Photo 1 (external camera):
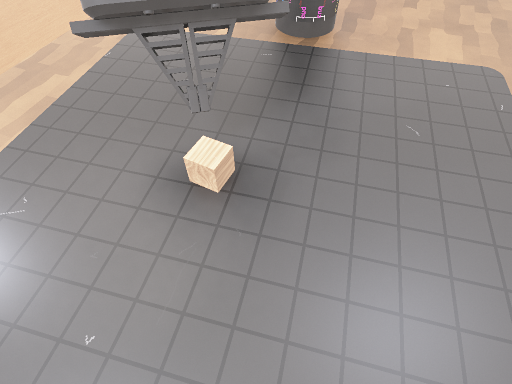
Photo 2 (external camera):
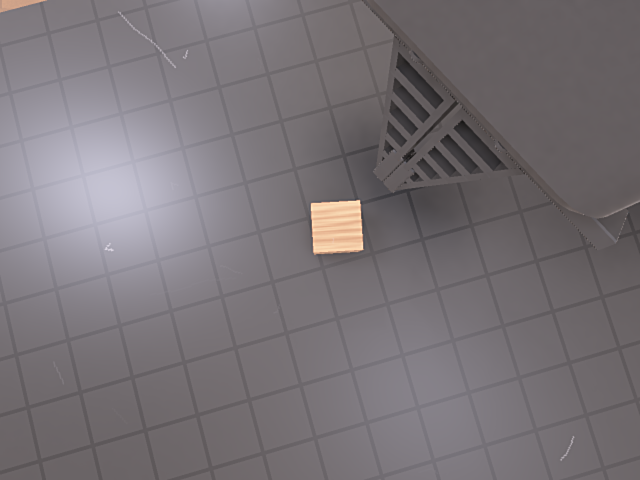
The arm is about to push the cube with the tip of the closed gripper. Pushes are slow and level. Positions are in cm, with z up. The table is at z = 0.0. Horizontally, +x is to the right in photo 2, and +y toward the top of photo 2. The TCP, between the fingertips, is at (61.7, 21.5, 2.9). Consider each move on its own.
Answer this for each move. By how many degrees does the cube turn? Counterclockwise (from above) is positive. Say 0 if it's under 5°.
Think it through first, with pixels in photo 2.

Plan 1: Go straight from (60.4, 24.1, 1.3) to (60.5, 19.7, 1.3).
Center of mass: (335, 228)
Path: (351, 130) to (355, 225)
Looking along the push, its line passes 0.9 cm left of the center of mass.
Pushing on the left turns it clockwise.
Answer: -45

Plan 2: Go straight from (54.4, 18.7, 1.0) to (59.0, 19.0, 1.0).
Center of mass: (335, 228)
Path: (221, 248) to (321, 242)
Looking along the push, its line passes 0.6 cm right of the center of mass.
Pushing on the right turns it counterclockwise.
Answer: 39

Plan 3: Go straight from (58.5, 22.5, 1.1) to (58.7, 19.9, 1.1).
Center of mass: (335, 228)
Path: (310, 166) to (316, 221)
Looking along the push, its line passes 0.9 cm right of the center of mass.
Pushing on the right turns it counterclockwise.
Answer: 20
